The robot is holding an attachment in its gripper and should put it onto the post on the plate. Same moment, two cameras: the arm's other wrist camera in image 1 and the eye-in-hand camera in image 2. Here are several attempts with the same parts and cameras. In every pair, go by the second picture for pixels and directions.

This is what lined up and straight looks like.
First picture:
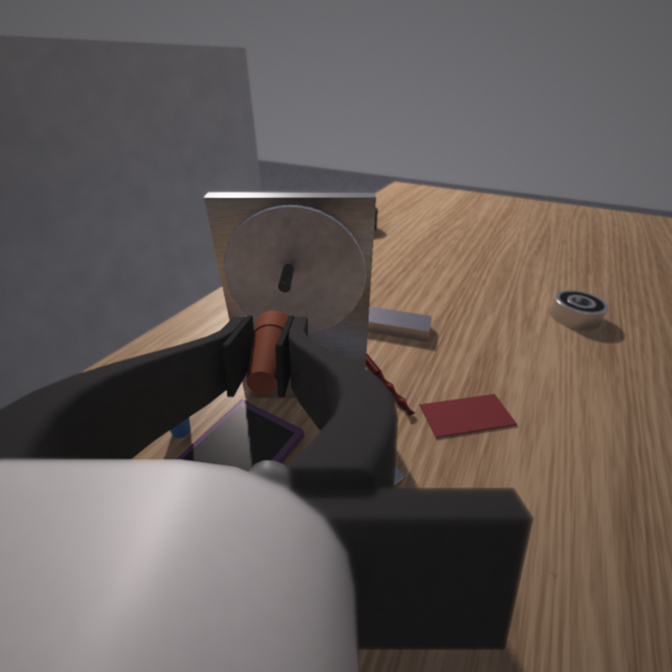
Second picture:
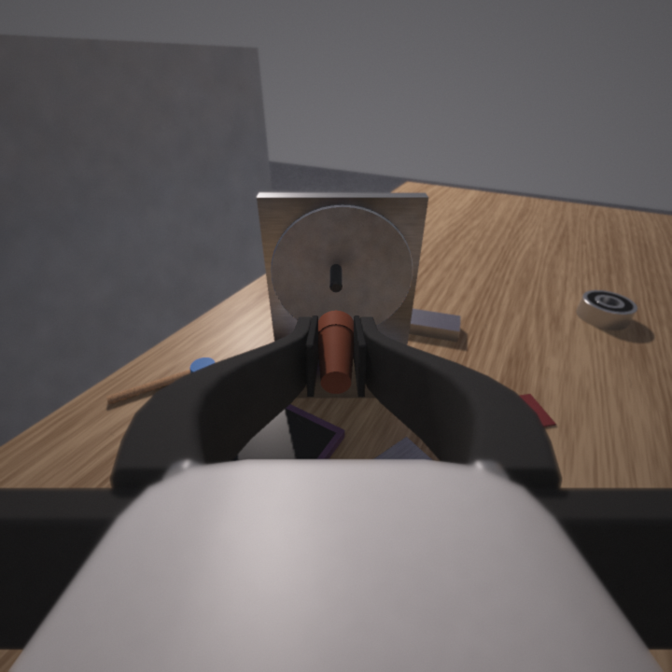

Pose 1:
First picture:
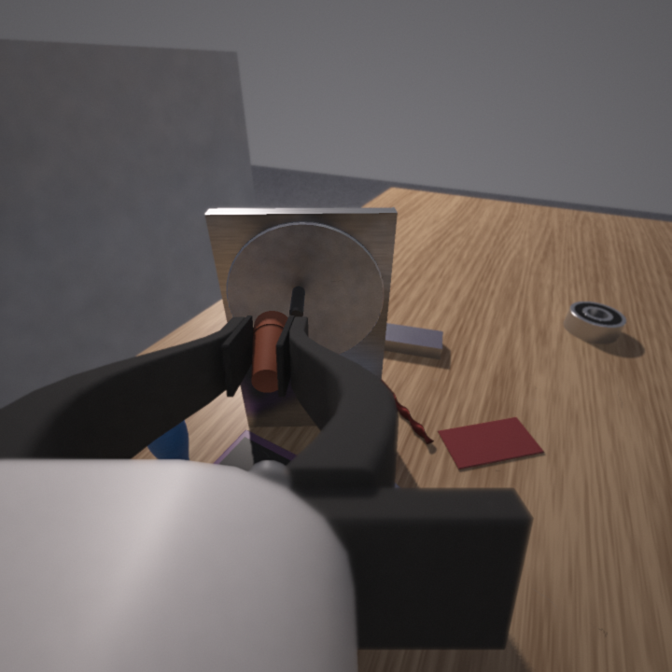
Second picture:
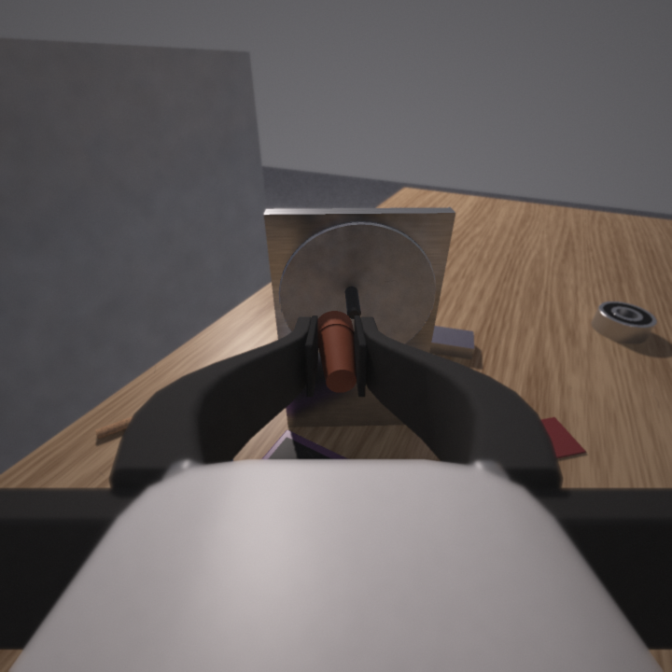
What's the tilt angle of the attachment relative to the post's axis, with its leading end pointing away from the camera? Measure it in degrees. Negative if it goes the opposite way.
1
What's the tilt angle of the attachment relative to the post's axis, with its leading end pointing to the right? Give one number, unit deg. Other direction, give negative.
-3
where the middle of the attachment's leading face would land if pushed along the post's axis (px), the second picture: [333, 315]

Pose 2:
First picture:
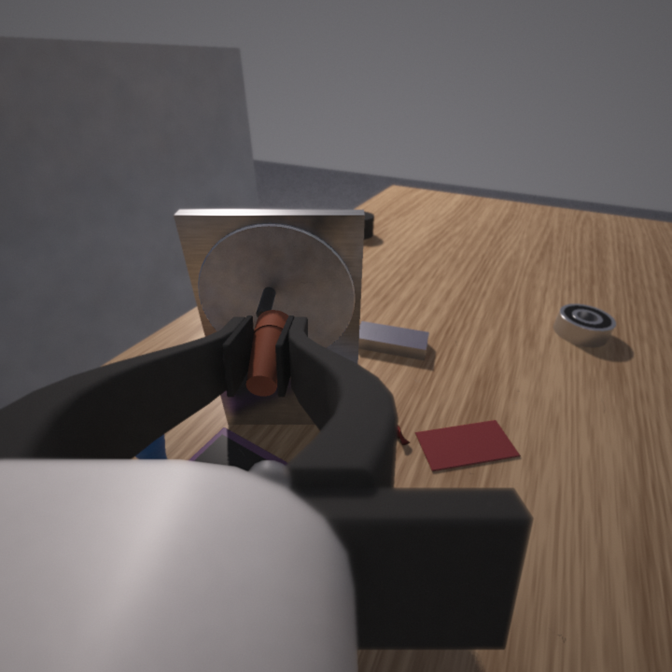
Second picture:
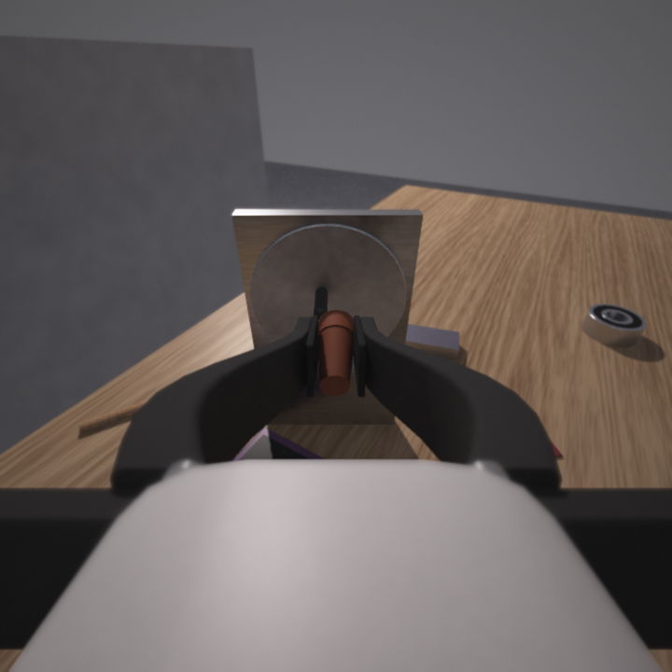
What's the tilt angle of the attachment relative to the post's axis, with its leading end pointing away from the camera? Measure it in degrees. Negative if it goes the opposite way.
-4
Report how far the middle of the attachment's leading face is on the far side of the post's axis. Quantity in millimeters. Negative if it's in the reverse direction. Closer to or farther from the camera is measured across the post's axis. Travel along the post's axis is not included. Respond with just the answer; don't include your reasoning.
-2
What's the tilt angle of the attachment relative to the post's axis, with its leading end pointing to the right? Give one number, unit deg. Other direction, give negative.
1
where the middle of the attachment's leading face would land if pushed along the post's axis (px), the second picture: [336, 312]

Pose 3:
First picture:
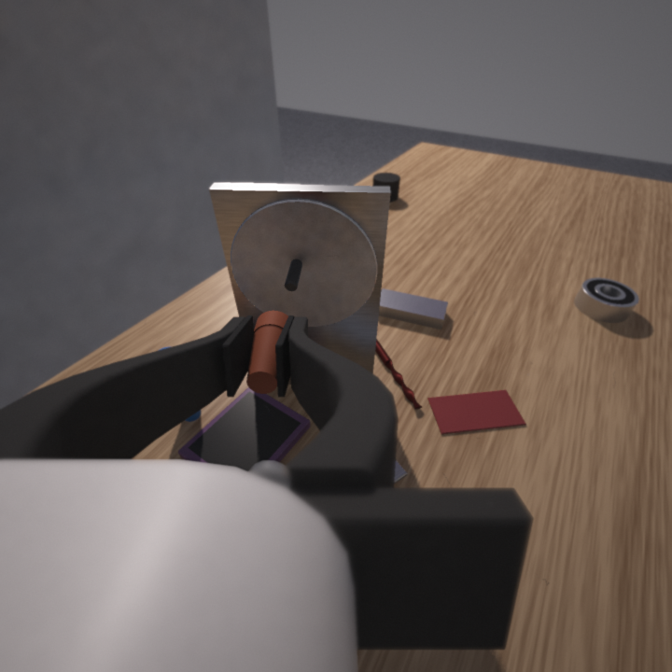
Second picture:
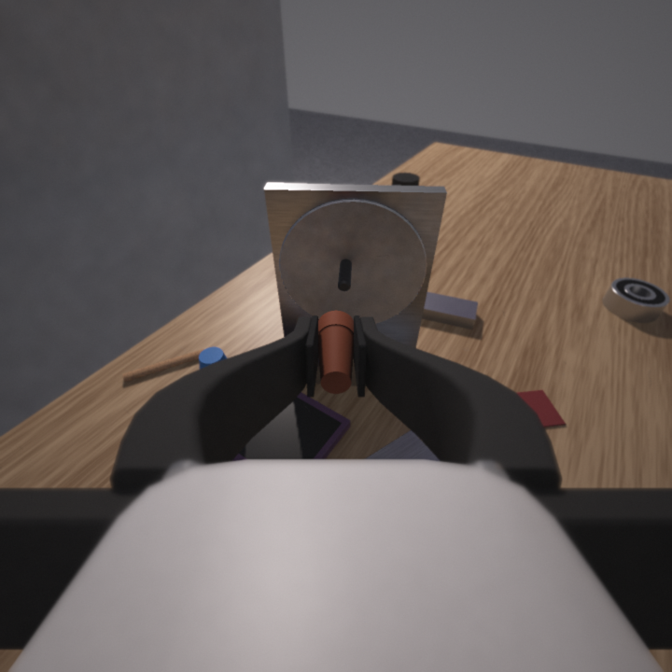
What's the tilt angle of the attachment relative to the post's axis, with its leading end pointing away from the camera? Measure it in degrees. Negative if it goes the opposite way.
7
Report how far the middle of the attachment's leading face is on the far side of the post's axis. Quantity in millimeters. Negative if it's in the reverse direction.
0
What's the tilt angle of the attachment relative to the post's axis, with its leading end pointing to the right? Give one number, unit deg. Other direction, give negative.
-3
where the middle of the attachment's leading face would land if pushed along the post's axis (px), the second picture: [339, 286]
